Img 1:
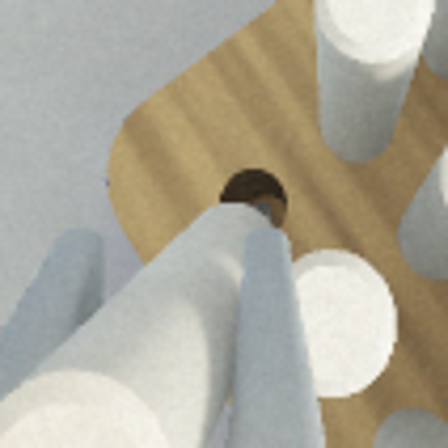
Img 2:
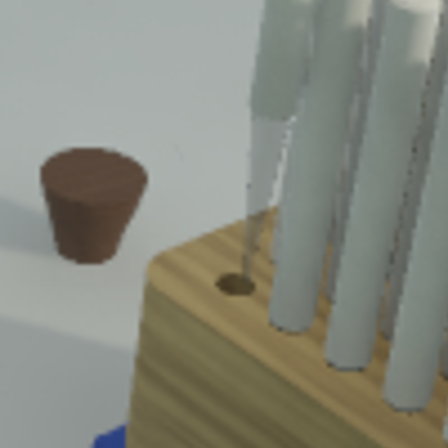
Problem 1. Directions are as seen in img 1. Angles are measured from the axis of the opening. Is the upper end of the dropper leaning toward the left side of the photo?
Yes
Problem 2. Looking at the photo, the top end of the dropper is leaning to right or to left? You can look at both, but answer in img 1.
left
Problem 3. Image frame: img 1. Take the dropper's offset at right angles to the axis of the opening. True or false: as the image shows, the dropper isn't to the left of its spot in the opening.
True
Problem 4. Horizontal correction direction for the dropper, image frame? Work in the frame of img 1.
left
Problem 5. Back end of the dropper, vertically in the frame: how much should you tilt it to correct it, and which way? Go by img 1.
9°, up
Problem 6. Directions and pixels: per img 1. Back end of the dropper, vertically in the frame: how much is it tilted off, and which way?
9°, down
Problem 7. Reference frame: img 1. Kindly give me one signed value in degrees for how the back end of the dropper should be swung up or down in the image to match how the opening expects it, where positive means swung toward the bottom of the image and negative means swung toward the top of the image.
-9°
